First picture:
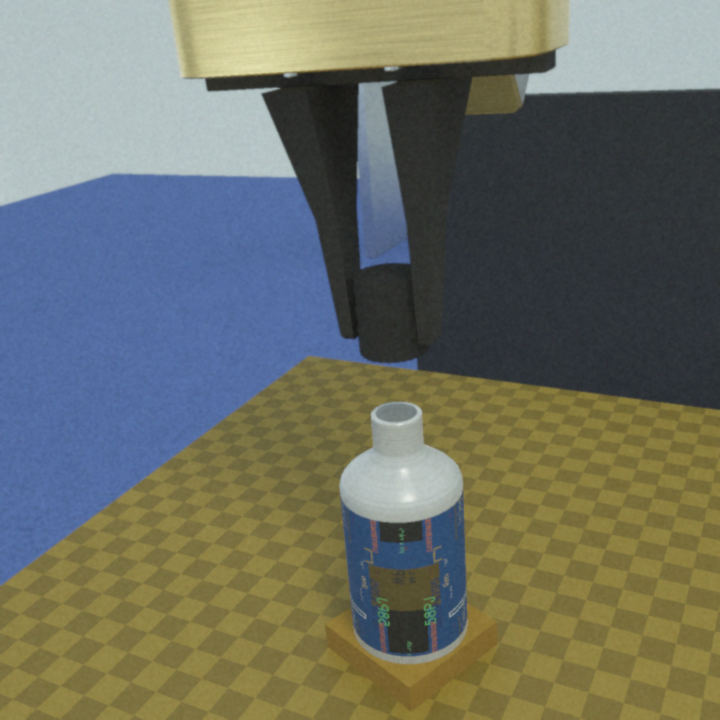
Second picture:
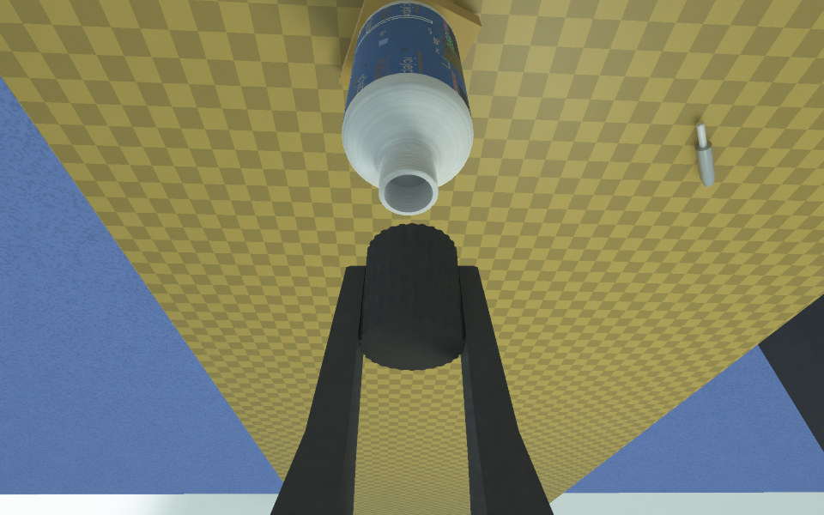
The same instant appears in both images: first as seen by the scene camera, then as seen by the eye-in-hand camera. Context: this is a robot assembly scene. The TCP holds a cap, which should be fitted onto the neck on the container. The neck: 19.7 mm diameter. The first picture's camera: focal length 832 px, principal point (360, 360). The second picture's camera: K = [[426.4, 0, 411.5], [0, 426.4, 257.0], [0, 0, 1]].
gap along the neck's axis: 26.5 mm
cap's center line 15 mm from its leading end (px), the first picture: (391, 311)
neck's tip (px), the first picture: (396, 412)
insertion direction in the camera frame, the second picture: [-0.01, -0.75, 0.66]
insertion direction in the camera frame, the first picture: [0.08, 0.92, 0.39]
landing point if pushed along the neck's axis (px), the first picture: (398, 412)
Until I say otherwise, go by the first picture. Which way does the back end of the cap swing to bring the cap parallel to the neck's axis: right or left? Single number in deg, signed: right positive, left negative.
1
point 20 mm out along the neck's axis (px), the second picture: (408, 238)
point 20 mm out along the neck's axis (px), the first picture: (393, 365)
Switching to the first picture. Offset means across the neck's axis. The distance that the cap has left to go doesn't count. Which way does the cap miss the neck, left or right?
right
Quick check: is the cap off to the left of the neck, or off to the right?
It's off to the right.
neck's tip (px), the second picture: (408, 194)
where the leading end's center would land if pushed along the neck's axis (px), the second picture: (410, 194)
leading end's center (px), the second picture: (412, 254)
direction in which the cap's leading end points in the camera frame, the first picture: [0.09, 0.91, 0.40]
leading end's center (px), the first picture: (394, 349)
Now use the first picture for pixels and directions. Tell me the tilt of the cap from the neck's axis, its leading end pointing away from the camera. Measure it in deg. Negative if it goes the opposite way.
0
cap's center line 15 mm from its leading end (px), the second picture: (412, 297)
